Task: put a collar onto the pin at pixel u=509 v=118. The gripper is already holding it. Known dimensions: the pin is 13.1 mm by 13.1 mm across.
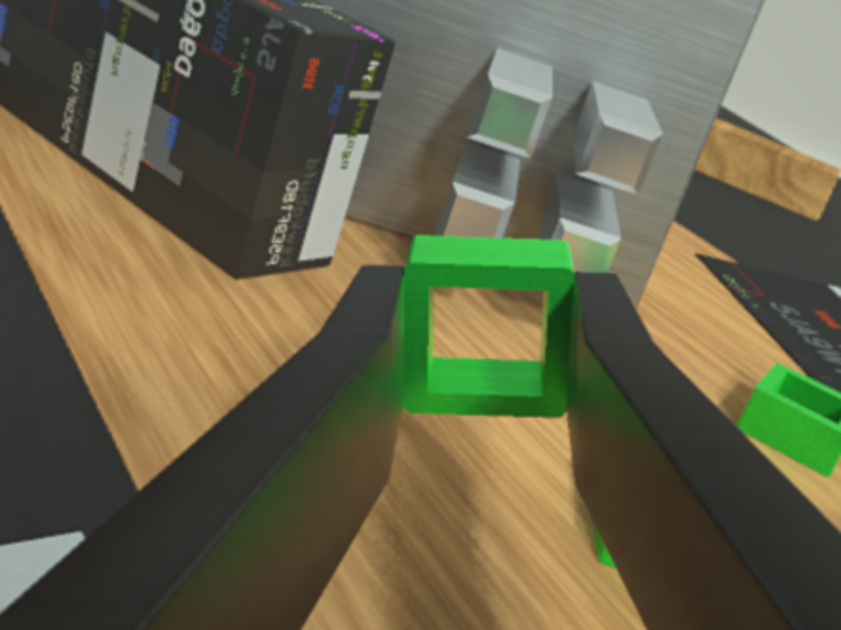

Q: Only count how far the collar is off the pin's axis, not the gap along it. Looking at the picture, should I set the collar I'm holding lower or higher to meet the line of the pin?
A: higher
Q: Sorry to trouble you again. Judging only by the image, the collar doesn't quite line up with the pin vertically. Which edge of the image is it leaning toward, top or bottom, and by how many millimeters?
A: Bottom, 11 mm
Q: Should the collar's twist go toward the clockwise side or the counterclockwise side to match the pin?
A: clockwise
